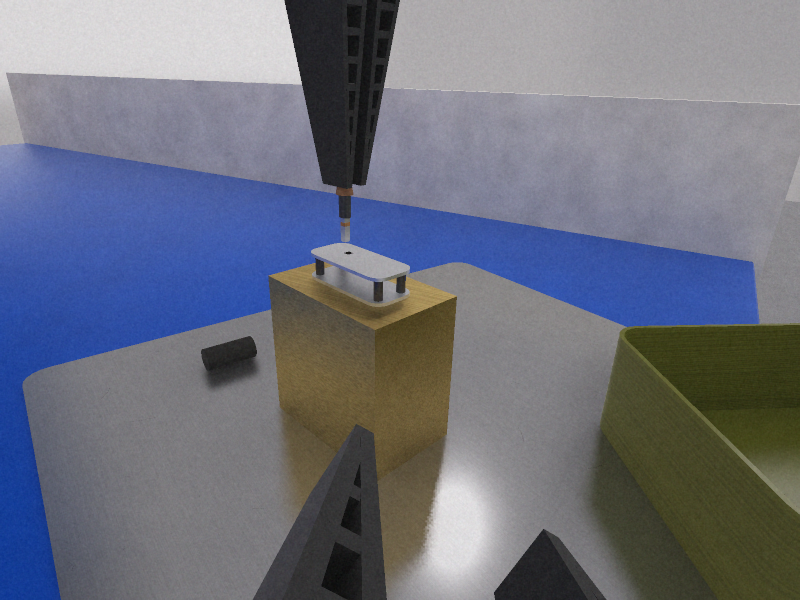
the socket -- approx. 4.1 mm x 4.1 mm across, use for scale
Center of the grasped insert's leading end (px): (345, 241)
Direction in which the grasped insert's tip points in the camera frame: [-0.02, 0.91, 0.41]
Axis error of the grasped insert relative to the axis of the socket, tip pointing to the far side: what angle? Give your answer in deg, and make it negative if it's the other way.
1
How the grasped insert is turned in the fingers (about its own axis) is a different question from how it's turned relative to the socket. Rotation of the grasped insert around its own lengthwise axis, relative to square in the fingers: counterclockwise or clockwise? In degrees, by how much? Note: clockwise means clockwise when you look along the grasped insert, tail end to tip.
Can't tell exactly from this view: probably between 45 degrees clockwise and 26 degrees counterclockwise. A closer look or another angle would help.
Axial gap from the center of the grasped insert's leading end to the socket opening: 8 mm
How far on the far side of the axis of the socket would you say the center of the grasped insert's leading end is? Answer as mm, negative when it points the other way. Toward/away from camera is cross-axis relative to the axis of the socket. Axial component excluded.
-2
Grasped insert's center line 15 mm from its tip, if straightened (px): (344, 214)
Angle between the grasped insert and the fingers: 1 degree
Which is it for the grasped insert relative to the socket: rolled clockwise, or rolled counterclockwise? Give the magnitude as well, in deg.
Can't tell exactly from this view: probably between 28 degrees clockwise and 43 degrees counterclockwise. I'd look again from closer, or from another side.
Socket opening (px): (348, 253)
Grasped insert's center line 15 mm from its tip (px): (345, 214)
